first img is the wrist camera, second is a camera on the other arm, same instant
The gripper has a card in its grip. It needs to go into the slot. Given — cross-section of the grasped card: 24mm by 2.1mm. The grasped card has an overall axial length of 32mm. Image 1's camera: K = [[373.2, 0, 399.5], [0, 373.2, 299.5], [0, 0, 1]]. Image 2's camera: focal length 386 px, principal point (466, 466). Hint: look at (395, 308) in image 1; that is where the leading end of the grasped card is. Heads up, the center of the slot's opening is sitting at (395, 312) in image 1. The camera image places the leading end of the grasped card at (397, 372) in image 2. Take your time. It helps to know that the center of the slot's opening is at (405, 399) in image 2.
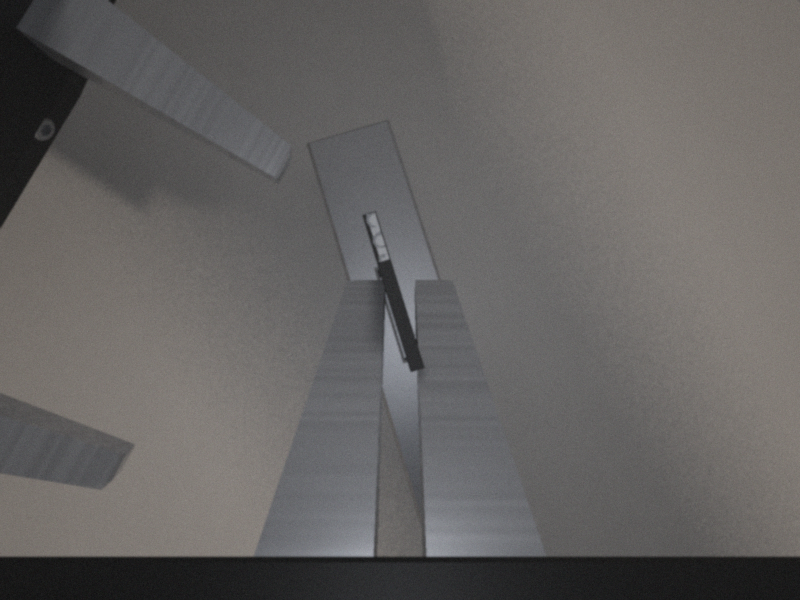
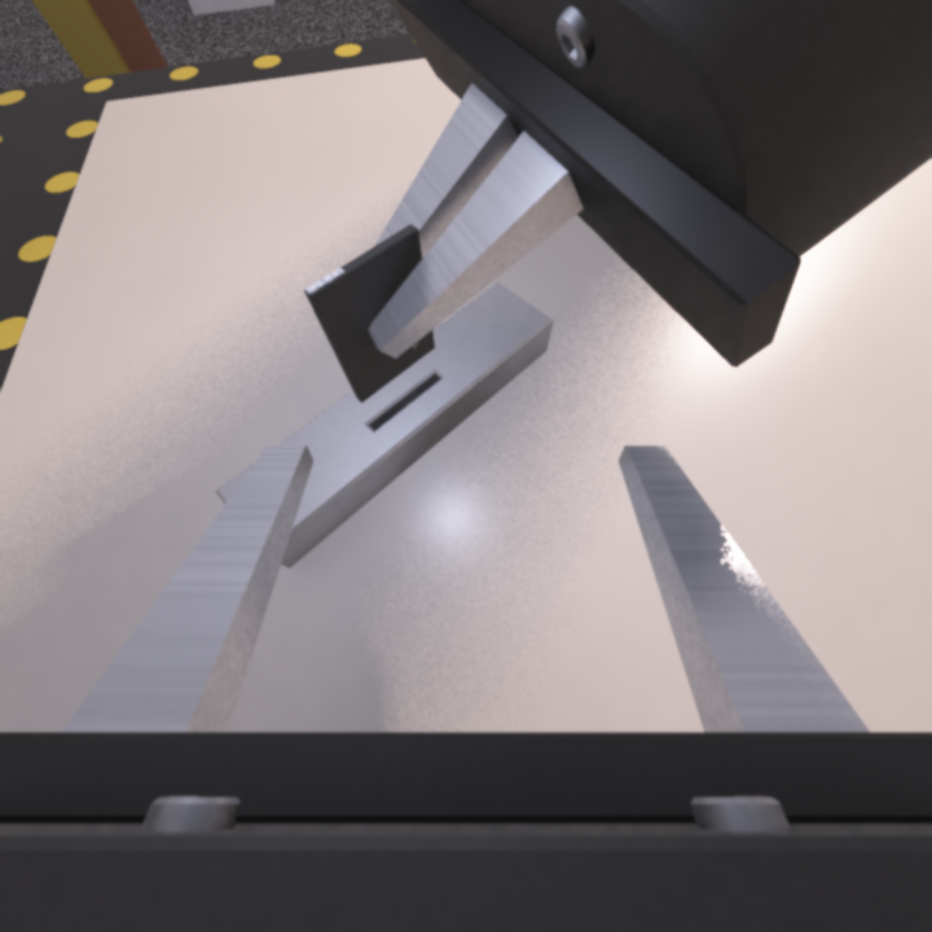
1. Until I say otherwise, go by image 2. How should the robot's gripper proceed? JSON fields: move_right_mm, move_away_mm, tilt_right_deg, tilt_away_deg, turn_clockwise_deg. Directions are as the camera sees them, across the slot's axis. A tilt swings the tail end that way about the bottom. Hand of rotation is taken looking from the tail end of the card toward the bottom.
{"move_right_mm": 0.0, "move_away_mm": -0.1, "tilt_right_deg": 0, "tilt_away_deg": 0, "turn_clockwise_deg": 0}
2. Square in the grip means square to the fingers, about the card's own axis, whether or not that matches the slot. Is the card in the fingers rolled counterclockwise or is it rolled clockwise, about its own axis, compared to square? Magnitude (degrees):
17 deg counterclockwise
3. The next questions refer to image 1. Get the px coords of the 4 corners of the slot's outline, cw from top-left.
(377, 269), (387, 266), (415, 356), (404, 360)
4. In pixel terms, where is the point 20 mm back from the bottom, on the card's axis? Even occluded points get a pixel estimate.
(394, 298)
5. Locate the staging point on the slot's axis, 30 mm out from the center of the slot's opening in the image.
(394, 300)
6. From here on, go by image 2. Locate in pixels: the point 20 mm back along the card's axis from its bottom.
(378, 310)
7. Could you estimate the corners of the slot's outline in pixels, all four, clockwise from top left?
(367, 423), (434, 371), (441, 377), (373, 430)
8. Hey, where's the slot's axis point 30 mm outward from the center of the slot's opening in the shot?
(380, 317)
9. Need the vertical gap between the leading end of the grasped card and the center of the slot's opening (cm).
1.17
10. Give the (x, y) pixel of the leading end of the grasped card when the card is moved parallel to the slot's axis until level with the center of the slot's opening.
(405, 399)
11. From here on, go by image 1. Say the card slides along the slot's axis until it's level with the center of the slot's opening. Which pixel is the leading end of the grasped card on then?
(396, 312)
